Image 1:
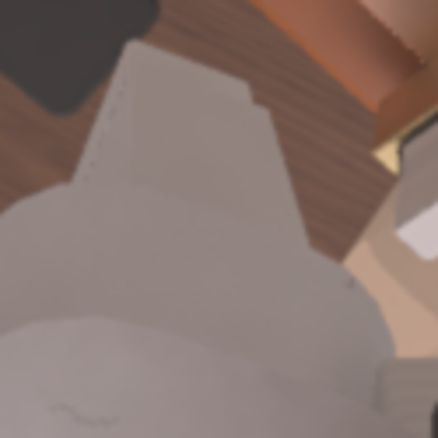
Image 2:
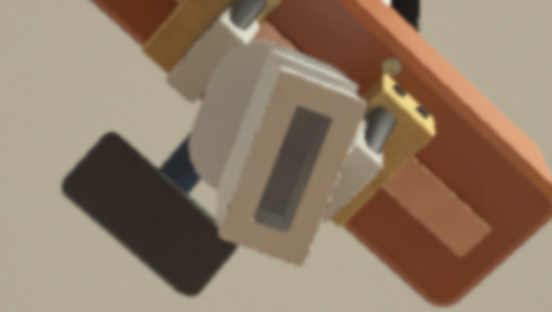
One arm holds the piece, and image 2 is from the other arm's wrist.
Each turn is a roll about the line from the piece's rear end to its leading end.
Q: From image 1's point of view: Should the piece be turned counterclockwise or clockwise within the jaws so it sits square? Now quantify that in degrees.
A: 21° counterclockwise
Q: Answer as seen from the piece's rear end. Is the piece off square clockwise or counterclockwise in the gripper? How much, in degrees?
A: 21° clockwise
